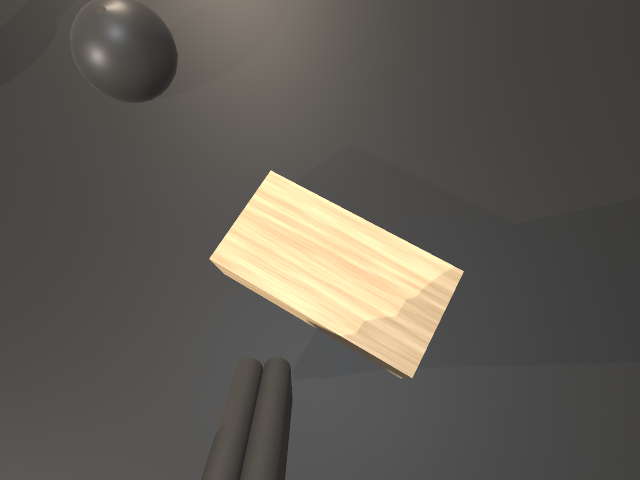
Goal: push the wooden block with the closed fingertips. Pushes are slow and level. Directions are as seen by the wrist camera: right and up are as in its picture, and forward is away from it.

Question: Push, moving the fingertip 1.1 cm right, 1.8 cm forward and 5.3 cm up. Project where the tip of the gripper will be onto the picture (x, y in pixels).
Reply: (306, 198)

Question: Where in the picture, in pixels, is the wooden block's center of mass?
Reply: (334, 272)

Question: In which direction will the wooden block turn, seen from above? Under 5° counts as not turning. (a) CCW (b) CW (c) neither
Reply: b
